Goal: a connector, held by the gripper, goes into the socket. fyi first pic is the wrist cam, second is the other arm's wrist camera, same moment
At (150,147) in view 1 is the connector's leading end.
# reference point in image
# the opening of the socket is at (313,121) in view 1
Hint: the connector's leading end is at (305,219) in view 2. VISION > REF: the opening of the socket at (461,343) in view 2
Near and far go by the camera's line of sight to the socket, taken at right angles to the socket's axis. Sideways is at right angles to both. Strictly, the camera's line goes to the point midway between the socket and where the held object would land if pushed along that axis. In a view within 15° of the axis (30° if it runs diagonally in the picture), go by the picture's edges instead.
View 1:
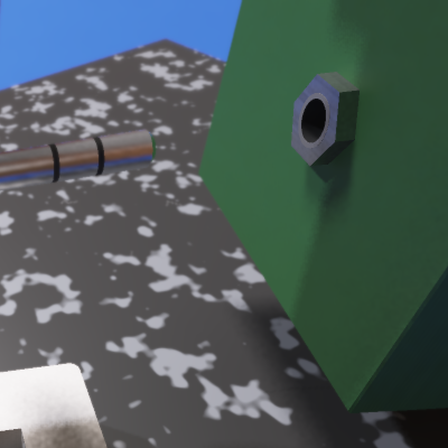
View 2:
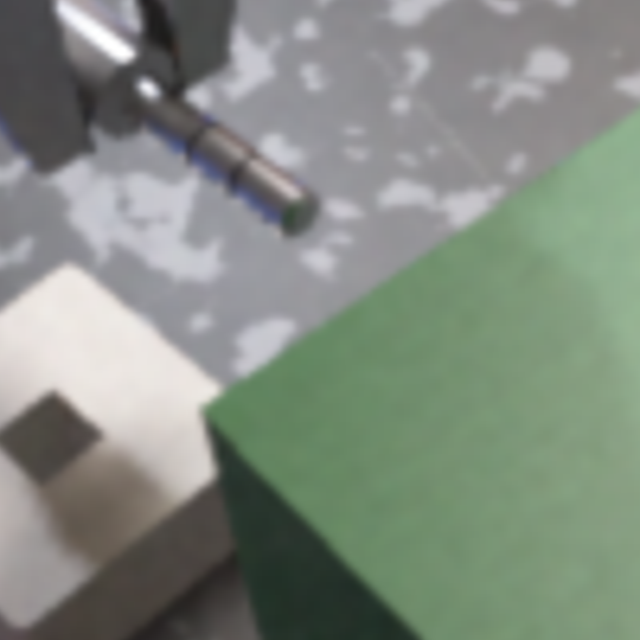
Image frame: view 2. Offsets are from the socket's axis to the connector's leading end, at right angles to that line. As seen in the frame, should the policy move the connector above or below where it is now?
Above
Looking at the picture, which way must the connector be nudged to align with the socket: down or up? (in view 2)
Up
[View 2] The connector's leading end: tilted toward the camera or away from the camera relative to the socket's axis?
Away
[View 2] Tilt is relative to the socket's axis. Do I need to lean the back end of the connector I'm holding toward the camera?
No.
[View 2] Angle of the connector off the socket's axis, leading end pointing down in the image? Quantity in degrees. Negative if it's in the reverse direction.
-5
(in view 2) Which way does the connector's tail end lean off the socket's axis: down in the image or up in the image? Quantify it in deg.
Down, 5°
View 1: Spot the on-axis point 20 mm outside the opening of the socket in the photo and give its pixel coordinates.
(189,134)
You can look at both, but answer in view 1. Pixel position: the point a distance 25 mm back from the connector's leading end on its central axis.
(6,170)
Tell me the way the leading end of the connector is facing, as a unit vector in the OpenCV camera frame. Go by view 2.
[0.72, 0.56, -0.42]
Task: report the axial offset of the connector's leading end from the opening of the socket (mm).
26.7 mm
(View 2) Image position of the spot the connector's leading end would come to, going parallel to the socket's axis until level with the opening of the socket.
(451,355)
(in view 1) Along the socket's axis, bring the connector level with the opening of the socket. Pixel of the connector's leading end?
(316,130)
